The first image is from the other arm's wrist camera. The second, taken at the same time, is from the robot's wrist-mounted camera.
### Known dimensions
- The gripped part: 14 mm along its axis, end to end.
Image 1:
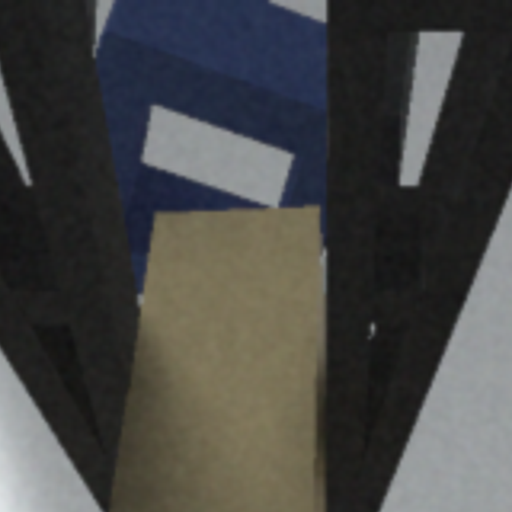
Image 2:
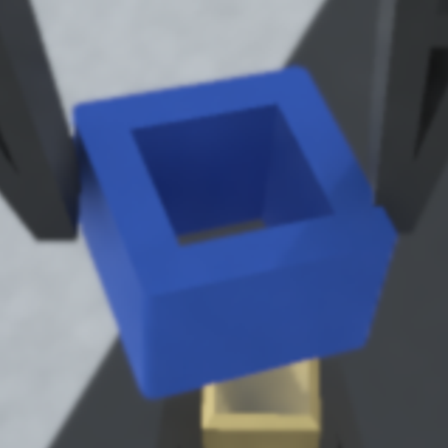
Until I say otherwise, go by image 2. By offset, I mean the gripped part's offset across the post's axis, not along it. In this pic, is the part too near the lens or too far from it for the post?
Too far
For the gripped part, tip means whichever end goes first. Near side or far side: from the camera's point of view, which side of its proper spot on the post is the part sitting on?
Far side
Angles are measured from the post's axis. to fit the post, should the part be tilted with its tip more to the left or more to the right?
right
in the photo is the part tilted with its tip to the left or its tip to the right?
left
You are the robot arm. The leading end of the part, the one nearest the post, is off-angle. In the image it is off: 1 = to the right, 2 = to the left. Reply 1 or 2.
2
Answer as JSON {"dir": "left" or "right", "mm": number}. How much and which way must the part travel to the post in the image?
{"dir": "right", "mm": 4.2}
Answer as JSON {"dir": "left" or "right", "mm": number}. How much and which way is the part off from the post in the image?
{"dir": "left", "mm": 4.2}
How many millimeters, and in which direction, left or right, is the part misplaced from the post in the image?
4.2 mm, left
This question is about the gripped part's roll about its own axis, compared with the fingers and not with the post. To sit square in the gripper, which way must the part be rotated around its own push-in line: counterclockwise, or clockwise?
It must be rotated clockwise, by 20.5 degrees.
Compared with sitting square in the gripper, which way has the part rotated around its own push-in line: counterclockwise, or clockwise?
It has rotated counterclockwise, by 20.5 degrees.
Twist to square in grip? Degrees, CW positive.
+20.5°
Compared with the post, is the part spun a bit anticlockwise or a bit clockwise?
anticlockwise
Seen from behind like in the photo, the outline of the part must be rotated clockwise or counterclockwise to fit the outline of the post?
clockwise
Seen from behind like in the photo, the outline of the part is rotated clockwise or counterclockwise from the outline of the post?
counterclockwise
